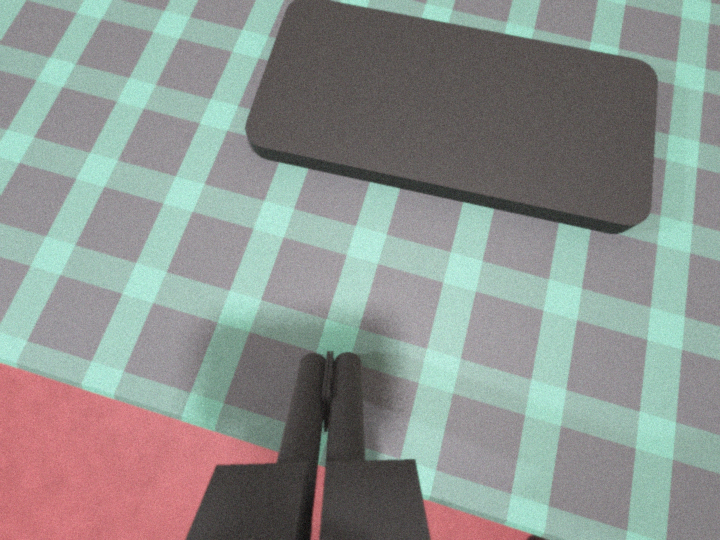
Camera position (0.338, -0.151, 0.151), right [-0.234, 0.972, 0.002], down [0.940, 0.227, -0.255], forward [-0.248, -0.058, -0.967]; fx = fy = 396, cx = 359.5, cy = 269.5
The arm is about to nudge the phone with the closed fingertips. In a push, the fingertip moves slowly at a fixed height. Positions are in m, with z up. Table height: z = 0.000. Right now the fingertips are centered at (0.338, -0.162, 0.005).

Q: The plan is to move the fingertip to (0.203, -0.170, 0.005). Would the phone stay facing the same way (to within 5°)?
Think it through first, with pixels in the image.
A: The push goes from (331, 366) to (388, 57).
In the image, it goes mostly up.
The center of mass is at (452, 108).
The push's line passes left of the center of mass.
Pushing up, left of the center of mass, turns it clockwise.
Answer: No

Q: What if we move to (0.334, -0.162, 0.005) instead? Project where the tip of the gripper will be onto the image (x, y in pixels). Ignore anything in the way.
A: (333, 355)

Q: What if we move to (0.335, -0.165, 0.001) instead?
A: (325, 355)

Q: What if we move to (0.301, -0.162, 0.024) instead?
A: (355, 253)

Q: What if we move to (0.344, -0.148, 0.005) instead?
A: (364, 390)
